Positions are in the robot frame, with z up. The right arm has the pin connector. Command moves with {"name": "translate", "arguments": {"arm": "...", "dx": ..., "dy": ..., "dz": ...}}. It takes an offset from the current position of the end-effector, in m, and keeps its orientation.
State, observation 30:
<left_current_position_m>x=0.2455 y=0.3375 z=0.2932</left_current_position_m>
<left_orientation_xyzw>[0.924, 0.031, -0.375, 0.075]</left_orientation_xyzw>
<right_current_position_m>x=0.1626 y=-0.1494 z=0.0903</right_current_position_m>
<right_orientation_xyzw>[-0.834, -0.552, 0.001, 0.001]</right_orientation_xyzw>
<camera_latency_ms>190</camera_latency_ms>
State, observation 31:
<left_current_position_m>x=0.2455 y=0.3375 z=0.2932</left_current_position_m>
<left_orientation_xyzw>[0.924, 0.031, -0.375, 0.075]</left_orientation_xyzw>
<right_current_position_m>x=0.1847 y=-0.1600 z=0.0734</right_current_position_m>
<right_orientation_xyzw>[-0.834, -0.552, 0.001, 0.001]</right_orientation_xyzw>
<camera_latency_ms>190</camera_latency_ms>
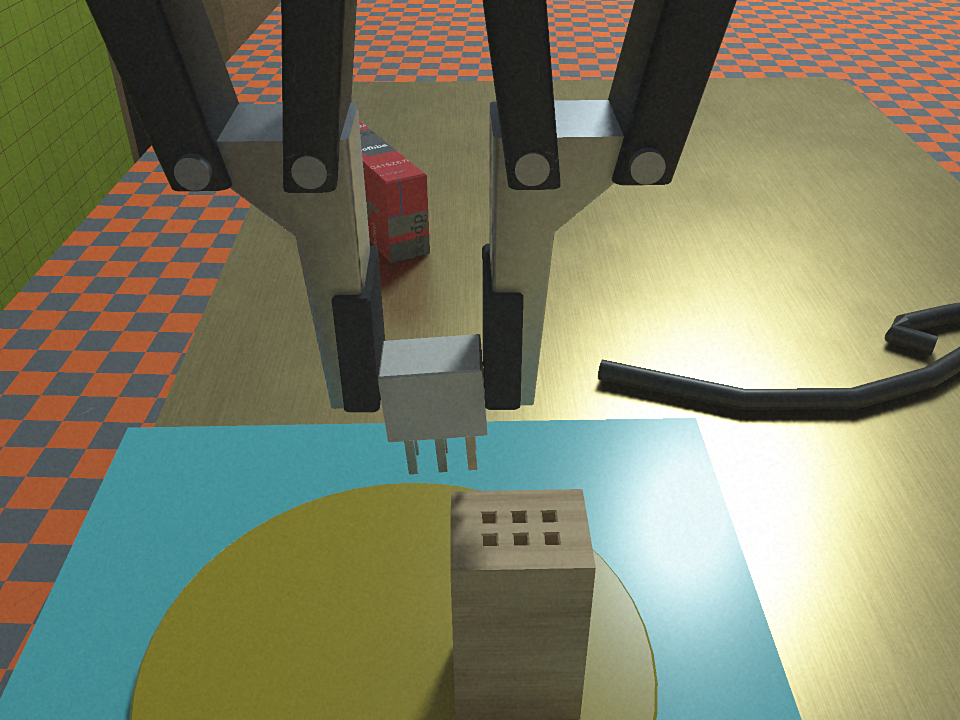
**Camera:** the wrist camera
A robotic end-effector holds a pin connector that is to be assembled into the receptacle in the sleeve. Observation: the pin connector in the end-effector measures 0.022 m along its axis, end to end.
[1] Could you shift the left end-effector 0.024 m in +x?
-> {"name": "translate", "arguments": {"arm": "left", "dx": 0.0240, "dy": 0.0000, "dz": 0.0000}}
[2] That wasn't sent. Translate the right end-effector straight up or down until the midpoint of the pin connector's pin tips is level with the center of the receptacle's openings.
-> {"name": "translate", "arguments": {"arm": "right", "dx": 0.0000, "dy": 0.0000, "dz": -0.0052}}
